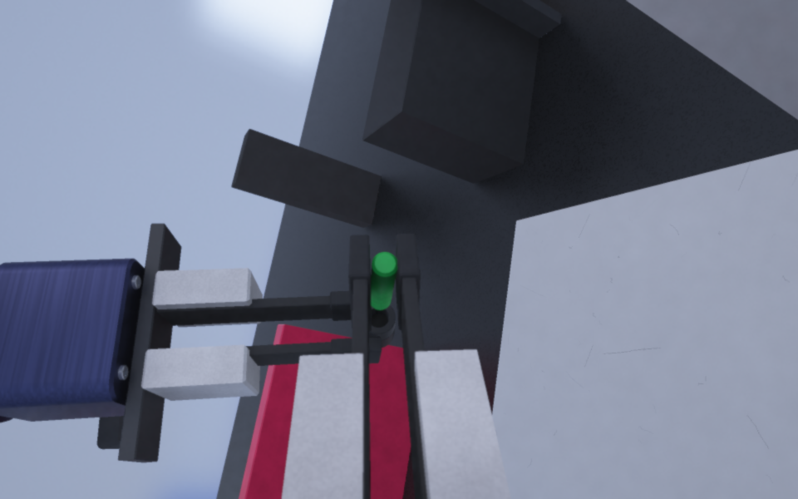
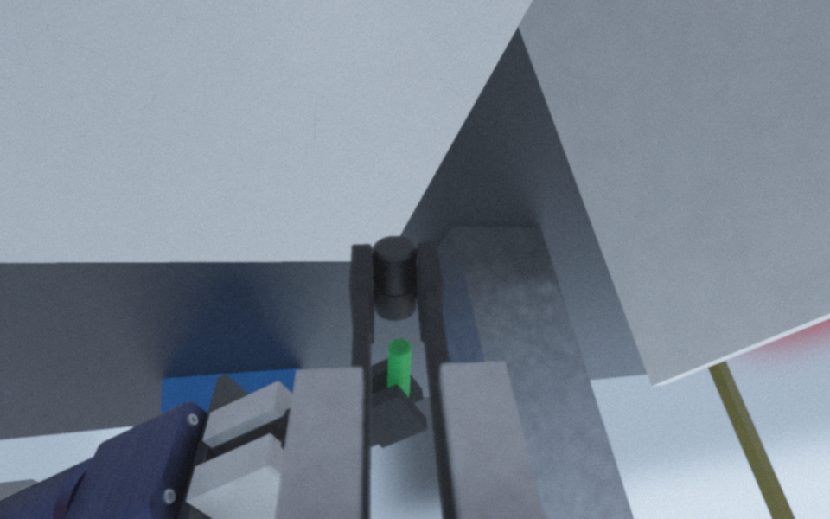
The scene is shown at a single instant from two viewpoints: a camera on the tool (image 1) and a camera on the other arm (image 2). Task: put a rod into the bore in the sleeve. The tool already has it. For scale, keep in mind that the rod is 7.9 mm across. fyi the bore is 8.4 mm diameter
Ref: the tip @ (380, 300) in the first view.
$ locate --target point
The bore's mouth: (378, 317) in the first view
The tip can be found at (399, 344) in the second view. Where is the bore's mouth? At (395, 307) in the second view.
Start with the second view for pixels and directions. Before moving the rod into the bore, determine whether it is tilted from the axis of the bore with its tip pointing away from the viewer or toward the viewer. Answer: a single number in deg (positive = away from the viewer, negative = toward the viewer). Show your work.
Tip at (399, 344)
20 mm back along its center line: (398, 383)
If it were straight, that would be at (400, 384)
The difference has a component of 1.6 px away from the viewer
At about 2.09 px/mm, that's 1.6 / 2.09 = 0.8 mm
Its tail end leans asin(0.8 / 20) = 2° that way, so its tip points toward the viewer
=> -2
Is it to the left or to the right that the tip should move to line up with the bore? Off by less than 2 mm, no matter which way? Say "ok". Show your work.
Tip at (399, 344), bore at (395, 307)
Gap along the axis ≈ 17.1 mm
Pushed straight in, it lands at (399, 306)
Its miss has a component of 4.0 px to the right
Scale that way ≈ 3.08 px/mm
Offset = 4.0 / 3.08 = 1.3 mm
=> ok
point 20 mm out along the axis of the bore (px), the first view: (378, 301)
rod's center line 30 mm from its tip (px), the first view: (384, 271)
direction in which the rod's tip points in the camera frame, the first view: [-0.08, 0.39, 0.92]
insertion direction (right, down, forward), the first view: [-0.03, 0.41, 0.91]
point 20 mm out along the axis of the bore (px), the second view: (396, 352)
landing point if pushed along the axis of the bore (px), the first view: (380, 314)
